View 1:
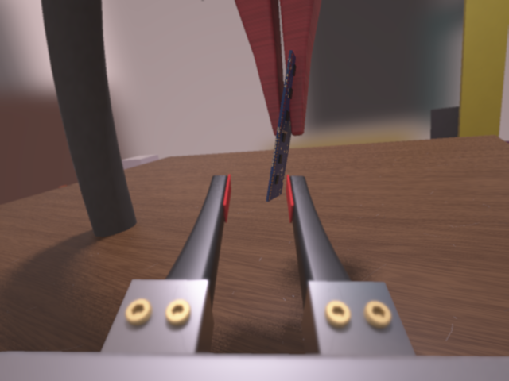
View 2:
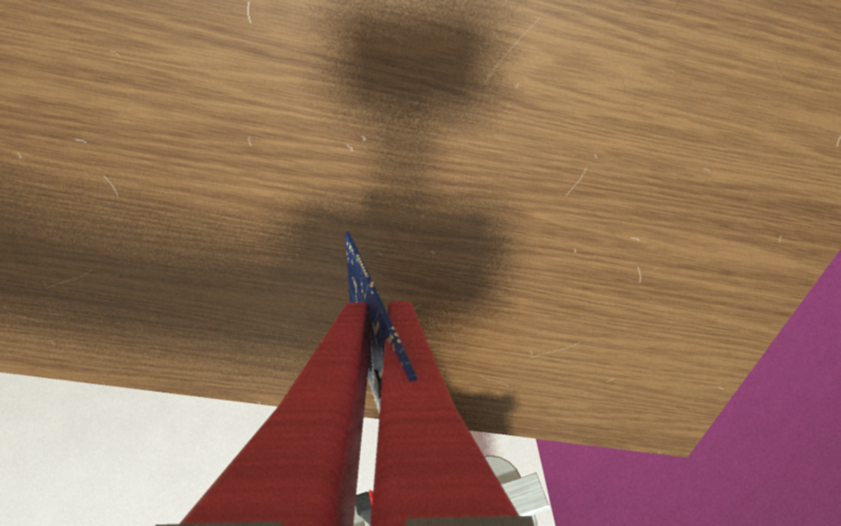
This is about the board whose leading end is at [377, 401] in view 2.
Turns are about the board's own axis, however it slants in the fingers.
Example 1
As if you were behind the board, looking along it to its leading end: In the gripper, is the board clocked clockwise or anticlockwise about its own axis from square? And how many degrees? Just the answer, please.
14° anticlockwise
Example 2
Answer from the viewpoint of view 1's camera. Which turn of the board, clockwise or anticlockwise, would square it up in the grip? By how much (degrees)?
14° anticlockwise
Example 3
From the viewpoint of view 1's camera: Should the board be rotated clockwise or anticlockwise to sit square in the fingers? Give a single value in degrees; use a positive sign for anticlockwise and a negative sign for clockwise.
14
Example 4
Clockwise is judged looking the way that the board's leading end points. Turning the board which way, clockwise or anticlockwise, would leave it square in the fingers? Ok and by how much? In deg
14° clockwise
